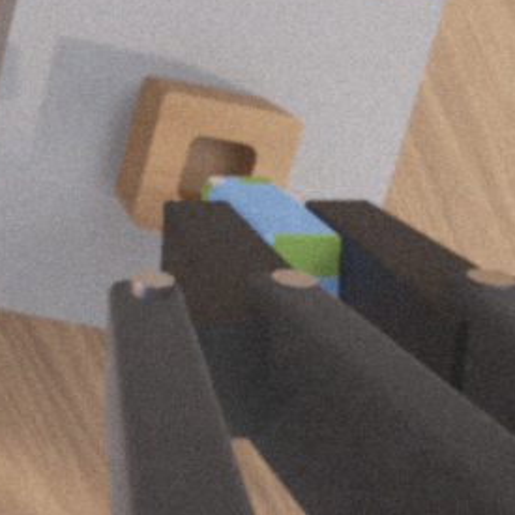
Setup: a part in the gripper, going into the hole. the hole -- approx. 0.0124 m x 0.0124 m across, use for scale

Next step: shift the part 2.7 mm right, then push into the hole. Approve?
No. Roll the part 12° clockwise, as seen from its tail end. Then make that move, and slide it straight in.

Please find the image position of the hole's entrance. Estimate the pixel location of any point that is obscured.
(217, 173)

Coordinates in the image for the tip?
(235, 209)

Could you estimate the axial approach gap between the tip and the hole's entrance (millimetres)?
17.9 mm

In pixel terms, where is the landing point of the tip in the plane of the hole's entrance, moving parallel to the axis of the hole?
(201, 175)
